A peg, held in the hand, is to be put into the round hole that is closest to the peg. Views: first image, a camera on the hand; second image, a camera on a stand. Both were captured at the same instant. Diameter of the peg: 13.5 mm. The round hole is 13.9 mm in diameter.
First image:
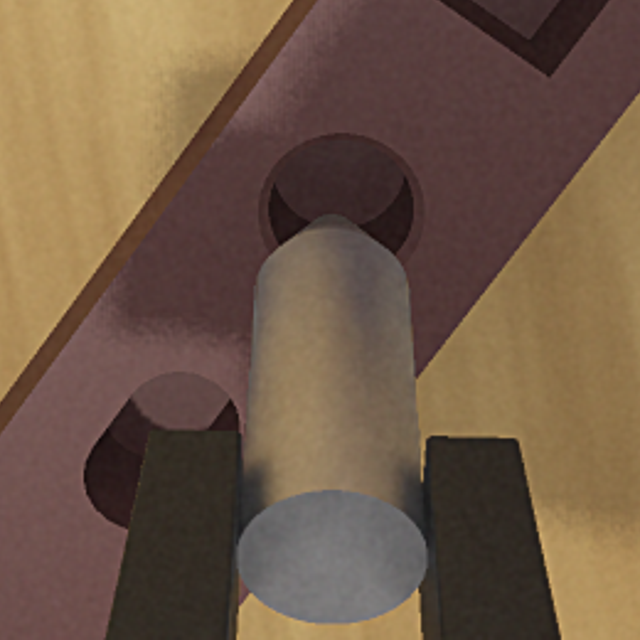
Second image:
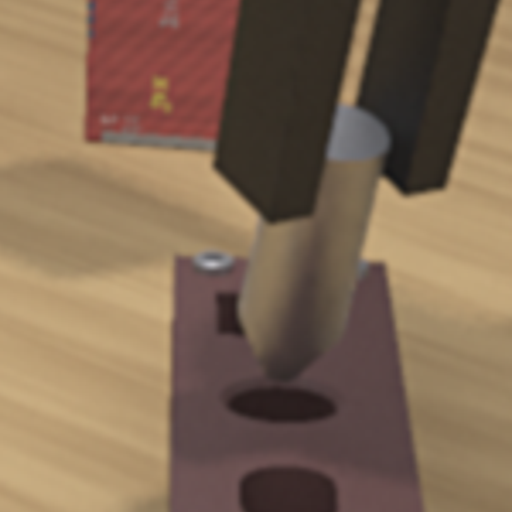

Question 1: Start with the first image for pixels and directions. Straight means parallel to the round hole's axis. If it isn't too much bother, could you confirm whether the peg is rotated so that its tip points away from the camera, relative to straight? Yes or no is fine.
No

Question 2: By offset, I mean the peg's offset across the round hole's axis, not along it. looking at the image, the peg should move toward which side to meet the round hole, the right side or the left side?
the right side

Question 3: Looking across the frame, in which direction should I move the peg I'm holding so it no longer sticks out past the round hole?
To the right.
